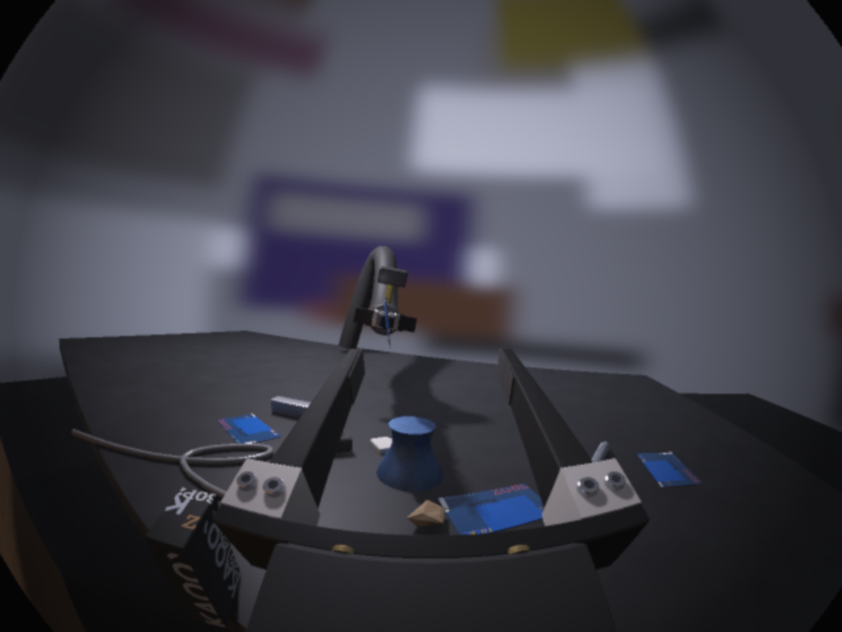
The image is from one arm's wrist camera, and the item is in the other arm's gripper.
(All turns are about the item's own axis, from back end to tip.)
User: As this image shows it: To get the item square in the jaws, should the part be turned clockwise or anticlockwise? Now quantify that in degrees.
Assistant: clockwise, 15°
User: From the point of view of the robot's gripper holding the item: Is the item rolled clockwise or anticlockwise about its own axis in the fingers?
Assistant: clockwise
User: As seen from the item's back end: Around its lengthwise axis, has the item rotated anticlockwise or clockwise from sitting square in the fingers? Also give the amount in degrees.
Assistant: clockwise, 15°
